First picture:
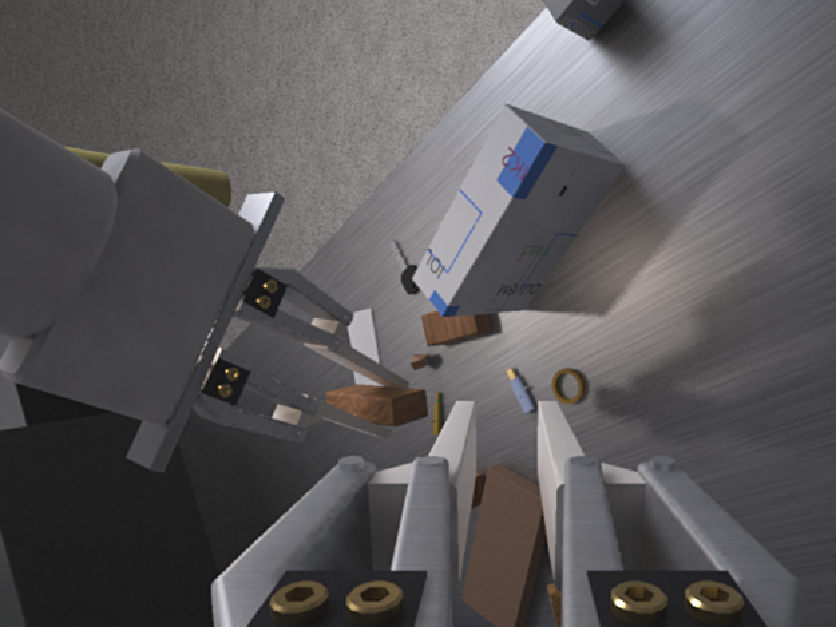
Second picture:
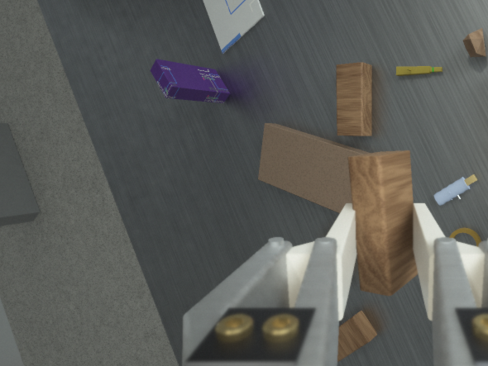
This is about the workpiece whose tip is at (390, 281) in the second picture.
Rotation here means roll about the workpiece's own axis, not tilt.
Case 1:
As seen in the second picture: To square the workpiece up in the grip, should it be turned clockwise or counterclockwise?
counterclockwise

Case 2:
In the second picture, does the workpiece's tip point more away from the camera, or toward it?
away

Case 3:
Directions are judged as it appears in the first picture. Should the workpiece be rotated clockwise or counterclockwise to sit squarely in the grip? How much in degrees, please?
clockwise, 31.5°

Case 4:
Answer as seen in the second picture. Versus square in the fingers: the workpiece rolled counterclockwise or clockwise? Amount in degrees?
clockwise, 31.5°
